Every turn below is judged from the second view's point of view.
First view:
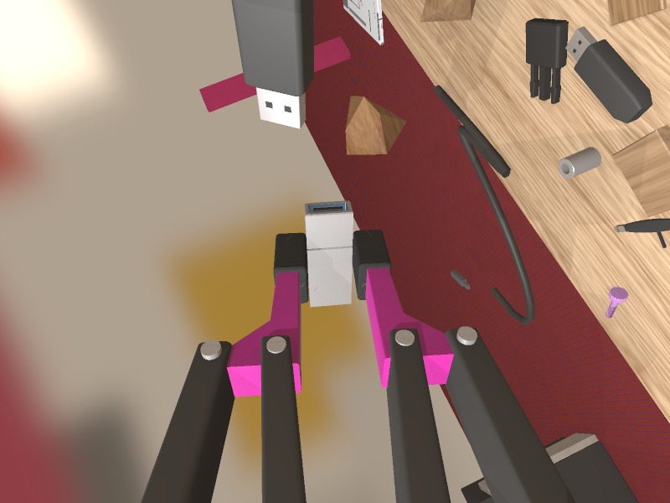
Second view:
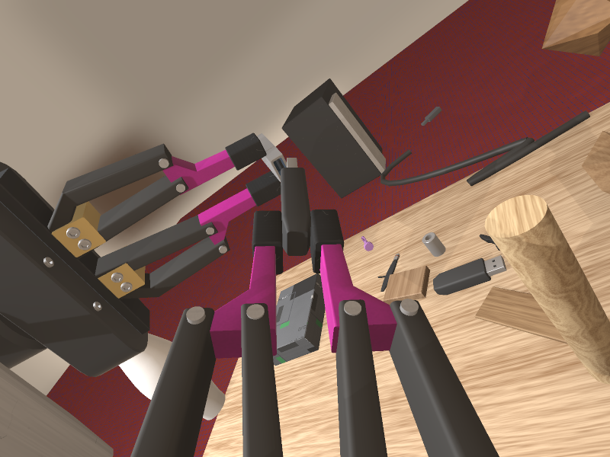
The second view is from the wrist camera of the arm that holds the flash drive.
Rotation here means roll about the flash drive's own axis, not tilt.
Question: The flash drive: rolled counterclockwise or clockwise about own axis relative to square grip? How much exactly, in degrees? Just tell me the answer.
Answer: 0°
